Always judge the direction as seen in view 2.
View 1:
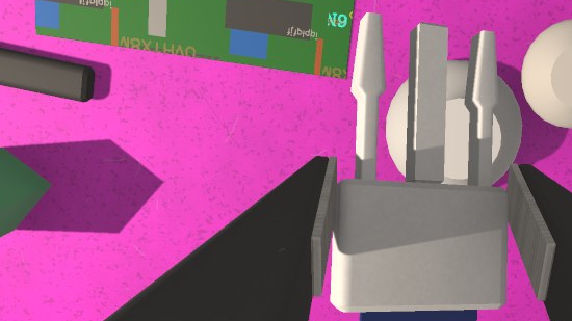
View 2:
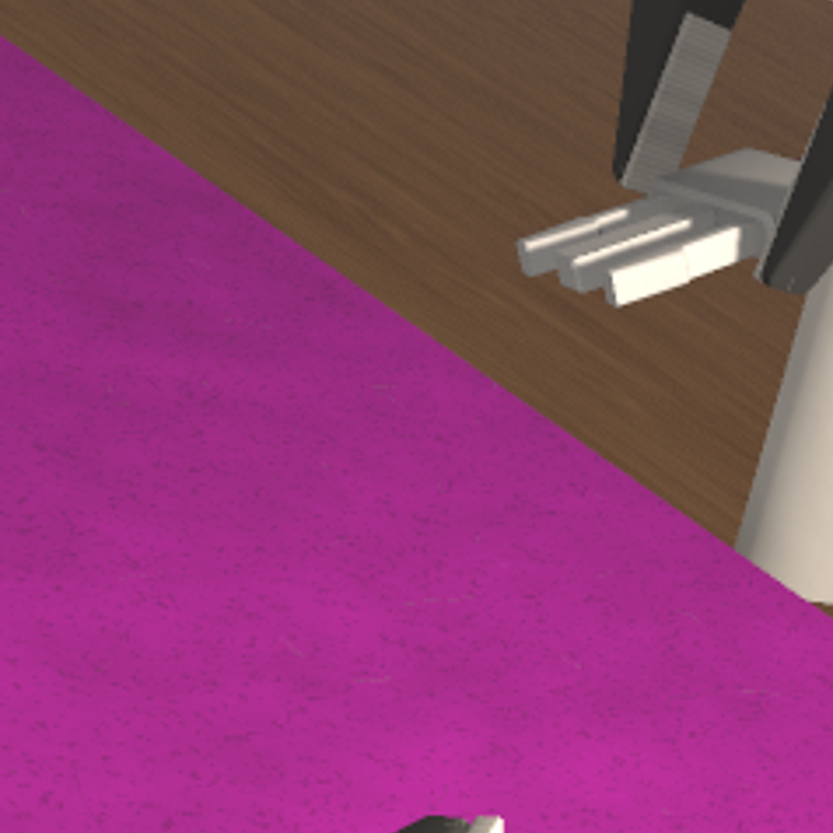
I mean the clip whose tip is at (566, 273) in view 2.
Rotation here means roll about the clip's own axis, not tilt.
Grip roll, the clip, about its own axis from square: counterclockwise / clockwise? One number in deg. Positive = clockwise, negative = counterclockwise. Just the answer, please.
-15
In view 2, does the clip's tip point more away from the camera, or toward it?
toward
